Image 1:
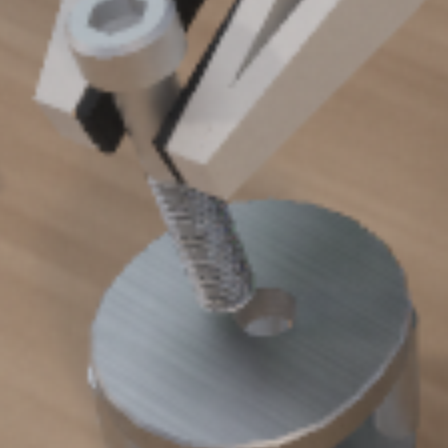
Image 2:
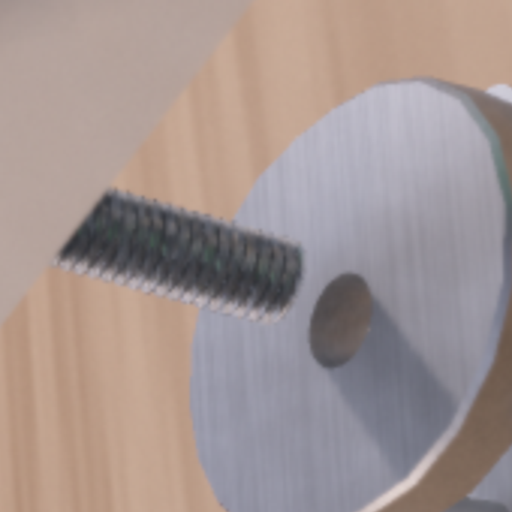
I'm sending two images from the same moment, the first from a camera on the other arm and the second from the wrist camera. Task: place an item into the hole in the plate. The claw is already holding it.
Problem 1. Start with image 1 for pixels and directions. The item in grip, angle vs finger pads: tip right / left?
right
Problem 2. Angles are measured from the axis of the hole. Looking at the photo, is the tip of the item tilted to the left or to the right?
To the right.
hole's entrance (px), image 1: (266, 311)
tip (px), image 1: (226, 291)
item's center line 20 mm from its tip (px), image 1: (170, 148)
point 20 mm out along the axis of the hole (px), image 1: (249, 170)
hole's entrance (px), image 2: (339, 320)
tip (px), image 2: (283, 283)
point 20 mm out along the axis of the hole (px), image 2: (71, 269)
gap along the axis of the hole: 3 mm
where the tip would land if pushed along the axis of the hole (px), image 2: (317, 290)
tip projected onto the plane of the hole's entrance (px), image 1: (229, 309)
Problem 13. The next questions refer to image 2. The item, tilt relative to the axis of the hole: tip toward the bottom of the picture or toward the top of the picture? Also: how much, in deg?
down, 4 deg
